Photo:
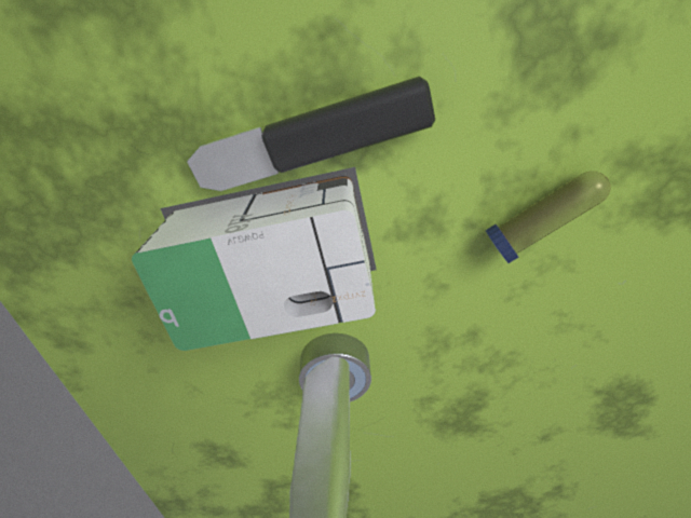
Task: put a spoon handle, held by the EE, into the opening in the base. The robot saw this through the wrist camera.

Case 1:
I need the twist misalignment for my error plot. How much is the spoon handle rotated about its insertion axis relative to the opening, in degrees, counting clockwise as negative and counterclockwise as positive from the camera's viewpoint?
24°

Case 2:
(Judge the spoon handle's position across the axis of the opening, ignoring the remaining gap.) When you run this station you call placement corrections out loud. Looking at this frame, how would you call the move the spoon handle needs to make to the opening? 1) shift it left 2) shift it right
1

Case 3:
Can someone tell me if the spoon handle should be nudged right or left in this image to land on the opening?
It should be nudged left.

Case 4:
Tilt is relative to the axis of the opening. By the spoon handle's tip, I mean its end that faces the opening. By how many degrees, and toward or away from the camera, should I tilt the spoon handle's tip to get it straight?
3 degrees, toward the camera.

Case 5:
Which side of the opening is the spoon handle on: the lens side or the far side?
the lens side
